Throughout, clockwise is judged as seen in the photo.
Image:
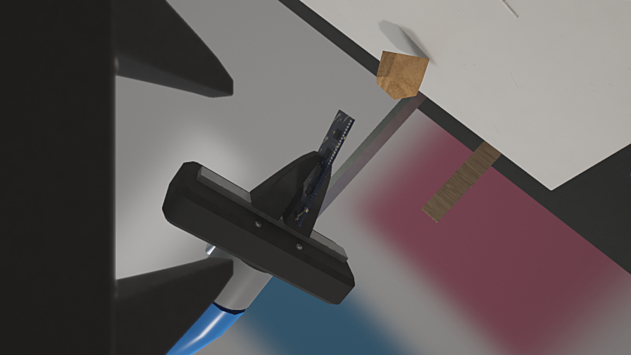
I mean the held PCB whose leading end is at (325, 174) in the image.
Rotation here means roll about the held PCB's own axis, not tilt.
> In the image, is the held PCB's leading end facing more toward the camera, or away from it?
toward

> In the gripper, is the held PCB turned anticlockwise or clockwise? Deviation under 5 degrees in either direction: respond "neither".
anticlockwise
